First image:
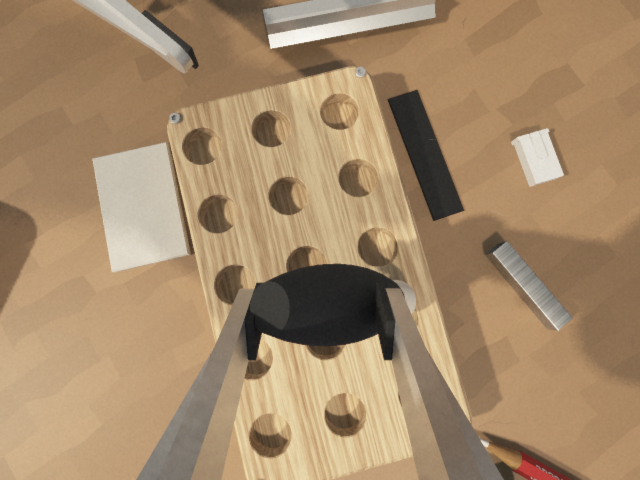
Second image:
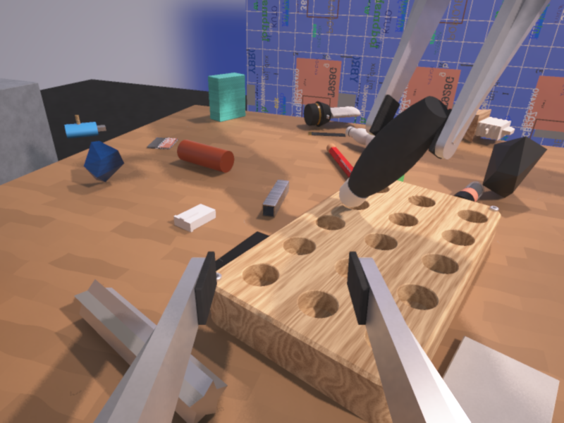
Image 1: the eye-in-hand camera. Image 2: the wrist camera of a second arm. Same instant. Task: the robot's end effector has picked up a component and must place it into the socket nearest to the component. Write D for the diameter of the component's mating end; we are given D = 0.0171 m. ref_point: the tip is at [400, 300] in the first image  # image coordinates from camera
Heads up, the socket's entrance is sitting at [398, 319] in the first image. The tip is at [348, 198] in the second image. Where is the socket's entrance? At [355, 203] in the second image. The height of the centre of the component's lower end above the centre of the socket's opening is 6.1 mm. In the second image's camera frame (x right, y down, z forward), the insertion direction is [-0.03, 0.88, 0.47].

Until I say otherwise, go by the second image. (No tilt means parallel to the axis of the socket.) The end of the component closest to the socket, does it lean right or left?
It leans left.
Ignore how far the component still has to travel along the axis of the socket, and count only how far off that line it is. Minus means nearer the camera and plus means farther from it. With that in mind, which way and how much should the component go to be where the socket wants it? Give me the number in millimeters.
+6.5 mm
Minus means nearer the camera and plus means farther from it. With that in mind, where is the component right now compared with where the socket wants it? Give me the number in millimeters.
-6.5 mm
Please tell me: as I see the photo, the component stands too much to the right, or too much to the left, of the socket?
Too much to the left
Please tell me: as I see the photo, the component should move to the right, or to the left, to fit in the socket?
To the right
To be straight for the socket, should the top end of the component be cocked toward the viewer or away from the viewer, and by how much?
Away from the viewer, 24°
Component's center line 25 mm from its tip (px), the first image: [373, 301]
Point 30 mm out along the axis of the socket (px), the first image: [413, 324]
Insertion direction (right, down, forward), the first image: [0.00, 0.12, 0.99]
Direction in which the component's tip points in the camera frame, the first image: [0.57, 0.09, 0.82]
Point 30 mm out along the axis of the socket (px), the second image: [361, 161]
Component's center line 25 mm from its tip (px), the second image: [369, 176]
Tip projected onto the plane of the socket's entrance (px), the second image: [347, 206]
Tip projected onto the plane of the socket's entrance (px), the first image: [397, 299]
